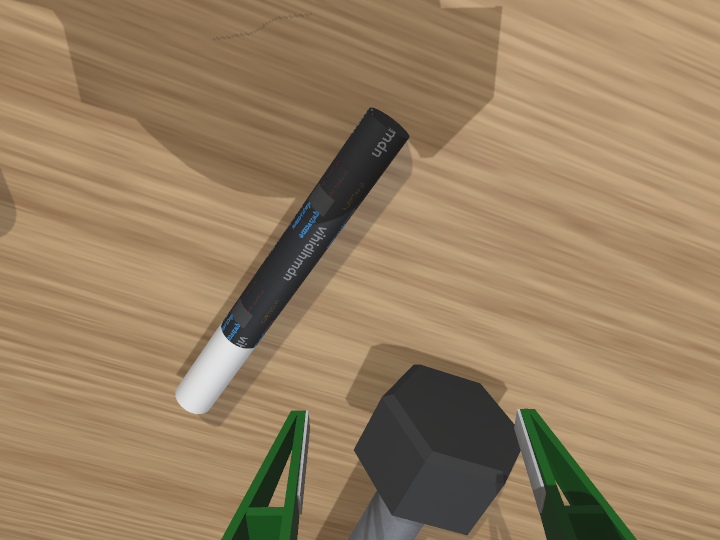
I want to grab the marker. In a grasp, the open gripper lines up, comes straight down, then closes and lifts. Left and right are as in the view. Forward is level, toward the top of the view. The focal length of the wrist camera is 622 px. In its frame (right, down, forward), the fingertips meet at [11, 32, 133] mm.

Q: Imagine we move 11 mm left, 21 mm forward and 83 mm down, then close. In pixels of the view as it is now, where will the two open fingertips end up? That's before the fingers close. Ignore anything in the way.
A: [289, 182] and [430, 181]

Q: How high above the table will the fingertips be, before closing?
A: 22 mm

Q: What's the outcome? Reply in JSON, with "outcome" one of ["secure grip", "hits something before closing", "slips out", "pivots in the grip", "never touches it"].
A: {"outcome": "never touches it"}

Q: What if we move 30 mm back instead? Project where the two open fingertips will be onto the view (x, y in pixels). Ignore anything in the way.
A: [314, 512] and [499, 511]

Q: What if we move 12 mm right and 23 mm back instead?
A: [364, 493] and [554, 492]
